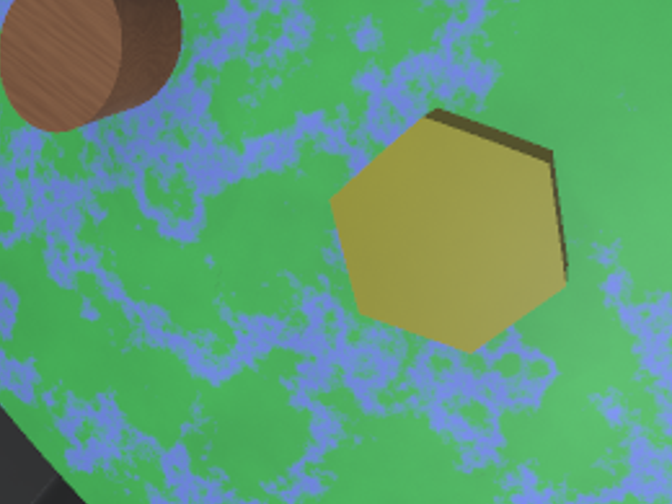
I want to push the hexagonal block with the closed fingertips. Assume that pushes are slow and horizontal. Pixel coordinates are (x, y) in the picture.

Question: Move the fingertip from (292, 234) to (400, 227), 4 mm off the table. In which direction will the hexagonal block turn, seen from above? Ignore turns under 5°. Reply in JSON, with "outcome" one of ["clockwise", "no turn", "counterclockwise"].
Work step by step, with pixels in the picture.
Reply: In the picture, it goes mostly right.
The center of mass is at (453, 231). Projected to the push's height, it's at (456, 225).
The push's line passes through the center of mass.
Pushing right, through the center of mass, slides it with almost no turn.
Answer: {"outcome": "no turn"}
